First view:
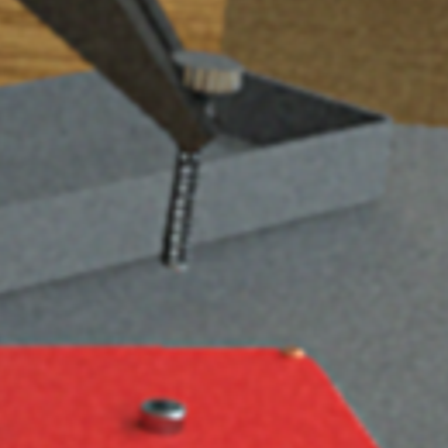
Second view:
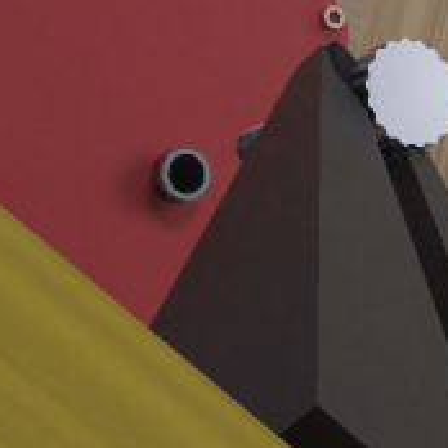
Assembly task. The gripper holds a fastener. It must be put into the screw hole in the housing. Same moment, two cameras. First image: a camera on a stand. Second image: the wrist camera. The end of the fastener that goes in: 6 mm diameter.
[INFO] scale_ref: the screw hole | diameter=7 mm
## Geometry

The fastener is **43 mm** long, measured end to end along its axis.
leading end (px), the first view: (172,264)
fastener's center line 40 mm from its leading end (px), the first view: (204,73)
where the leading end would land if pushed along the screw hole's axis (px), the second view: (172,171)
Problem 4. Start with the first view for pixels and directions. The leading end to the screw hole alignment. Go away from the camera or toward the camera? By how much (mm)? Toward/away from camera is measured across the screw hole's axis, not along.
toward, 2.5 mm
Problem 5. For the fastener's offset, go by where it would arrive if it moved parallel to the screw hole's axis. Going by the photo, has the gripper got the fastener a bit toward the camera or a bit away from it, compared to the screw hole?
A bit away from the camera, 2.5 mm.
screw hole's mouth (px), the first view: (163,405)
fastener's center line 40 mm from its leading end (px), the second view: (401,96)
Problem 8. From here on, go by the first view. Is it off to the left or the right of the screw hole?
left
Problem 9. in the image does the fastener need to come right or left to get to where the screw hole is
right
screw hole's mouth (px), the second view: (186,174)
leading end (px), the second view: (251,149)
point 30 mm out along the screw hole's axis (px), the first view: (177,268)
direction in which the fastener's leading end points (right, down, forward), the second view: [-0.56, 0.21, 0.80]
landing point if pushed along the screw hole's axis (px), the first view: (158,401)
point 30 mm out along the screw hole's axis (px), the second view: (267,152)
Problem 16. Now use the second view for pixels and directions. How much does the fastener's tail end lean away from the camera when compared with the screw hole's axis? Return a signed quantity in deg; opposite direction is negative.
2.9
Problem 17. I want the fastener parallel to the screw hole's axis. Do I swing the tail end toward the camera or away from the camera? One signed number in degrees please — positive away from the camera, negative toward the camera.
-2.9
